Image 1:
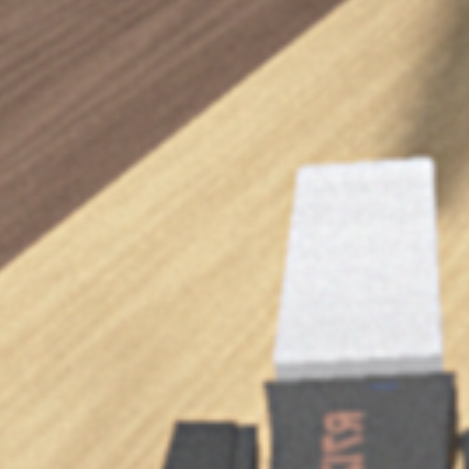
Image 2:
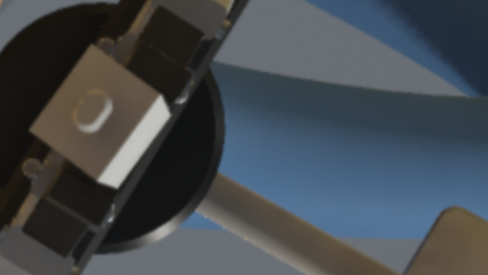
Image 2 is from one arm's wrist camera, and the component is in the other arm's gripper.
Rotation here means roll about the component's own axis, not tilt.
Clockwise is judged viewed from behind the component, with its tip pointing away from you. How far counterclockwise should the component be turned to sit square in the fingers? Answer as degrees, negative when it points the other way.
-4.8

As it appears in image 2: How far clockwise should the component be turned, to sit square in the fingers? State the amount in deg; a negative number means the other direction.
-4.8

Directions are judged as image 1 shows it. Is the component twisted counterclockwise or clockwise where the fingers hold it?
counterclockwise

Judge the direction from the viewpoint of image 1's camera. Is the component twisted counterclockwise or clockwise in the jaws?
counterclockwise
